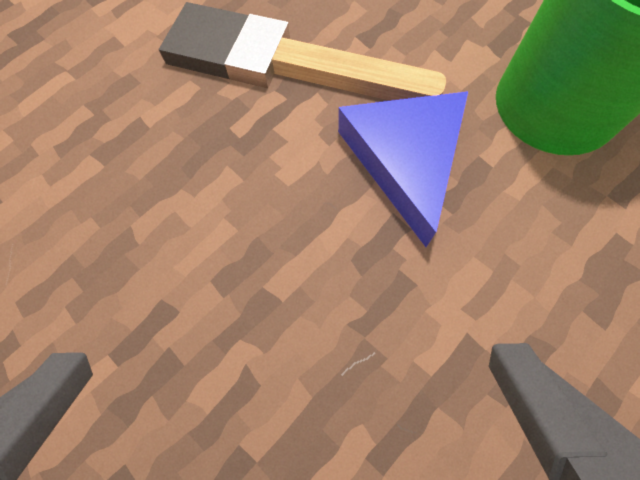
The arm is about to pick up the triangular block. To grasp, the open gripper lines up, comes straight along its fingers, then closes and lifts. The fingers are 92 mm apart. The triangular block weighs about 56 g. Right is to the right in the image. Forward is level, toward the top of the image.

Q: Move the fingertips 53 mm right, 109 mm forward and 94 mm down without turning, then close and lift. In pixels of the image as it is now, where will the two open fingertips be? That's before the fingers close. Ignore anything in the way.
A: (325, 165) and (495, 159)

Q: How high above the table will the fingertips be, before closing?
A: 10 mm

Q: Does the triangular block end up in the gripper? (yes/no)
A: yes

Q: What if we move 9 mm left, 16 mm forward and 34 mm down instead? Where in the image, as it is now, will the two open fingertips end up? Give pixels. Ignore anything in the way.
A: (132, 318) and (414, 311)

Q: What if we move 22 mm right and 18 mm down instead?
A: (207, 367) and (547, 360)
